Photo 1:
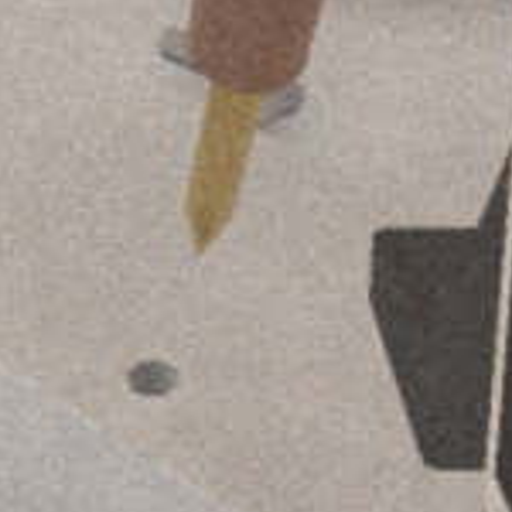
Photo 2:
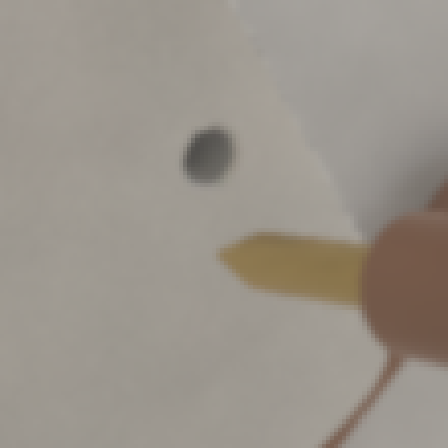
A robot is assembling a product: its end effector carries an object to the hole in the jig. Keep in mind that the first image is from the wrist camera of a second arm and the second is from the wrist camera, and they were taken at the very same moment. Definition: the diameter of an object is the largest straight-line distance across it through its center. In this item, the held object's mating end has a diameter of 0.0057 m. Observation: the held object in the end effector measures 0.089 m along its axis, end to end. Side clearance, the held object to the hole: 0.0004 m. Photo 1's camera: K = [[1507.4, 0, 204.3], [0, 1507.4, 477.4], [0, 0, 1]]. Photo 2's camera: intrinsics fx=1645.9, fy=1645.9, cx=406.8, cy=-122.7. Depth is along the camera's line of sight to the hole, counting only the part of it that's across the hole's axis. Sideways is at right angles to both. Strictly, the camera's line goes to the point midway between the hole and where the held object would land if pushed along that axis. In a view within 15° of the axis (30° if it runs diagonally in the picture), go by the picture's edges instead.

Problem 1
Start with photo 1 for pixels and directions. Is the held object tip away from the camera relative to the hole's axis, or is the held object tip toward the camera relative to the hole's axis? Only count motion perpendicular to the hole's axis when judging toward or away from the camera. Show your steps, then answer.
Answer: Photo 1: leading end at (199, 252), hole at (153, 374)
Photo 2: leading end at (219, 254), hole at (212, 158)
Let g be the gap along the axis, d the offset away from photo 1's camera, and s the offset to the right in photo 1
s ≈ 5.2 mm
In photo 1 it looks 14.4 mm out along the axis: 0.72 g + 0.69 d - 0.01 s = 14.4
In photo 2 it looks 8.0 mm across the axis (down is positive): 0.97 d + 0.23 s = 8.0
Solving: g = 13.4 mm, d = 7.0 mm
So: Away
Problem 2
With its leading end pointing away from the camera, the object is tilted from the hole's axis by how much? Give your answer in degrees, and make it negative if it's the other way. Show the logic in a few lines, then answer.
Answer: Leading end at (199, 252)
30 mm back along its center line: (240, 73)
If it were straight, that would be at (206, 24)
The difference has a component of 38.7 px toward the camera
At about 5.35 px/mm, that's 38.7 / 5.35 = 7.2 mm
Its tail end leans asin(7.2 / 30) = 14° that way, so its leading end points away from the camera
So: 14
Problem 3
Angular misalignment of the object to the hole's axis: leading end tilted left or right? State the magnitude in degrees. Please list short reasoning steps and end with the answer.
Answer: Leading end at (199, 252)
30 mm back along its center line: (240, 73)
If it were straight, that would be at (206, 24)
The difference has a component of 34.1 px right
At about 9.79 px/mm, that's 34.1 / 9.79 = 3.5 mm
Its tail end leans asin(3.5 / 30) = 7° that way, so its leading end points left
So: Left, 7 degrees
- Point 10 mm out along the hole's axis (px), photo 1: (153, 311)
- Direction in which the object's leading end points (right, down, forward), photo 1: [-0.14, 0.47, 0.87]
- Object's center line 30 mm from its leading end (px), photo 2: (393, 280)
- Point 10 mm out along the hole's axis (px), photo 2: (262, 186)
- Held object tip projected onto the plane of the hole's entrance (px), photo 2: (152, 212)
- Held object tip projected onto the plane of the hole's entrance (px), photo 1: (196, 336)
